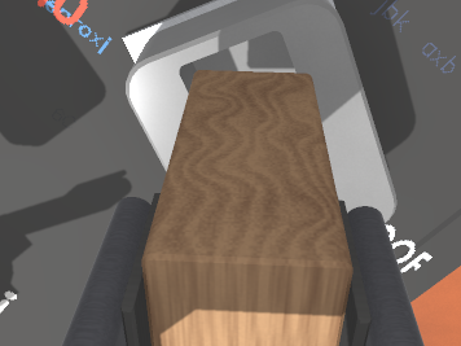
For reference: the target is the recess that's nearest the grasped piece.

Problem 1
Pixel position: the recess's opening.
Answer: (247, 96)
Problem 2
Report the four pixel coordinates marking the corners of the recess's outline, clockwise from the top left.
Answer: (176, 67), (279, 28), (314, 122), (218, 155)
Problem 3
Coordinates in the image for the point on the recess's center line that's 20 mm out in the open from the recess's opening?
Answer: (248, 124)
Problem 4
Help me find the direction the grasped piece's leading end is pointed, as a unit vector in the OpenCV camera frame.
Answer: [0.04, -0.49, 0.87]
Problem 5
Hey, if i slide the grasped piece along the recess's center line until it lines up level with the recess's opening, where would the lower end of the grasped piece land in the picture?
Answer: (250, 101)
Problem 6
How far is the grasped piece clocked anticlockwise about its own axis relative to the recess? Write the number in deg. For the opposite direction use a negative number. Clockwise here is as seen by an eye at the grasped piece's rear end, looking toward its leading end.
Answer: -22
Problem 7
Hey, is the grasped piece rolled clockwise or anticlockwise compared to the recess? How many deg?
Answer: clockwise, 22 deg
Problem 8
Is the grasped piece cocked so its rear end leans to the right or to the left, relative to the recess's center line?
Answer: left
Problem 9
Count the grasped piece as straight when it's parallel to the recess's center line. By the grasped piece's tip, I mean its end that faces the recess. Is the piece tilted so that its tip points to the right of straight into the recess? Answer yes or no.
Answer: yes
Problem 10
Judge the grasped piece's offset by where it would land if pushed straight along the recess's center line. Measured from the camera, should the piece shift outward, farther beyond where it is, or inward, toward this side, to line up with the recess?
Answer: Inward
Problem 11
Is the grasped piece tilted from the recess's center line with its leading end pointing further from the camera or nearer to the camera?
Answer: nearer
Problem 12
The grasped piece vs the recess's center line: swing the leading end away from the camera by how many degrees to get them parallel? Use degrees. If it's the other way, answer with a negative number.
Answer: 4
